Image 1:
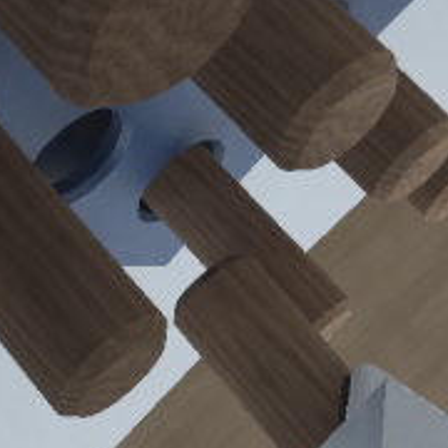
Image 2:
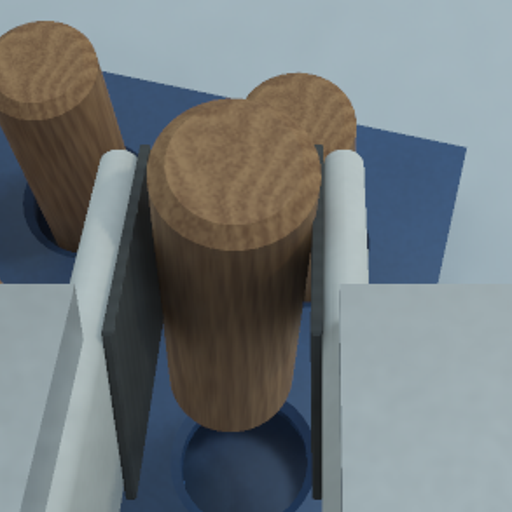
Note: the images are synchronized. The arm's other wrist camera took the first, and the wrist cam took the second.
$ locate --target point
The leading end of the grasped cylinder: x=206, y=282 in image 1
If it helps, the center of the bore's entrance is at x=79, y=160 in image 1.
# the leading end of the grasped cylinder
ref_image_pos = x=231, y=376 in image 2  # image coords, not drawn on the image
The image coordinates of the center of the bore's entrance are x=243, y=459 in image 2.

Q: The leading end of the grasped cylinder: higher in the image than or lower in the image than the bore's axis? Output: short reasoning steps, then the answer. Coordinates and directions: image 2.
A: Tip at x=231, y=376, bore at x=243, y=459
Gap along the axis ≈ 21.5 mm
Pushed straight in, it lands at x=244, y=434
Its miss has a component of 25.2 px toward the top of the picture
Scale that way ≈ 8.93 px/mm
Offset = 25.2 / 8.93 = 2.8 mm
Answer: higher
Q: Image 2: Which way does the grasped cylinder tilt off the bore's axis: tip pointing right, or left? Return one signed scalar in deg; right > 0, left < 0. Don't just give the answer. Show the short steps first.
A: Tip at x=231, y=376
30 mm back along its center line: x=233, y=242
If it were straight, that would be at x=204, y=256
The difference has a component of 28.4 px right
At about 13.38 px/mm, that's 28.4 / 13.38 = 2.1 mm
Its back end leans asin(2.1 / 30) = 4° that way, so its tip points left
Answer: -4
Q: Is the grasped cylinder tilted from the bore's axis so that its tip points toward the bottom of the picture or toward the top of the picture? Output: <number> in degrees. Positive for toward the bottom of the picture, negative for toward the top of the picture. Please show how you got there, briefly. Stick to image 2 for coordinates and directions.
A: Tip at x=231, y=376
30 mm back along its center line: x=233, y=242
If it were straight, that would be at x=204, y=256
The difference has a component of 14.5 px toward the top of the picture
At about 12.31 px/mm, that's 14.5 / 12.31 = 1.2 mm
Its back end leans asin(1.2 / 30) = 2° that way, so its tip points toward the bottom of the picture
Answer: +2
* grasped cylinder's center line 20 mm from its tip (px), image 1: x=321, y=417
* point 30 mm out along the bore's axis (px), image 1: x=242, y=342
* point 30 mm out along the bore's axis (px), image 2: x=223, y=378
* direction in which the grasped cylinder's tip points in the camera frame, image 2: [-0.07, 0.48, 0.87]
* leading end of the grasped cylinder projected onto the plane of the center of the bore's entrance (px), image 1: x=95, y=158
